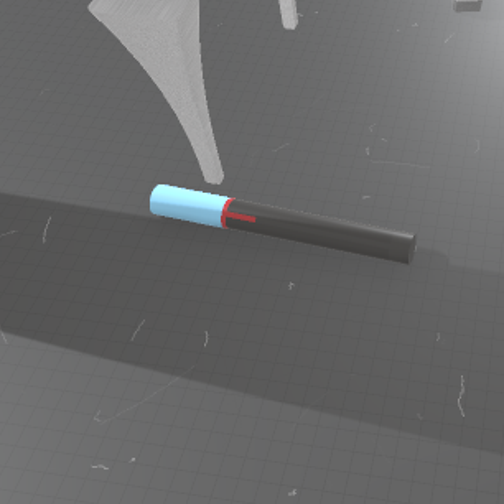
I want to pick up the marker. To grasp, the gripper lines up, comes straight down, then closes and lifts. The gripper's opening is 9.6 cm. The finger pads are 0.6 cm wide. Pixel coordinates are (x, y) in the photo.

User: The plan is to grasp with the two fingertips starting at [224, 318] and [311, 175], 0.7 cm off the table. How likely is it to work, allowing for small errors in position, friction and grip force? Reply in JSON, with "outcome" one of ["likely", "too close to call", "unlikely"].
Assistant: {"outcome": "likely"}
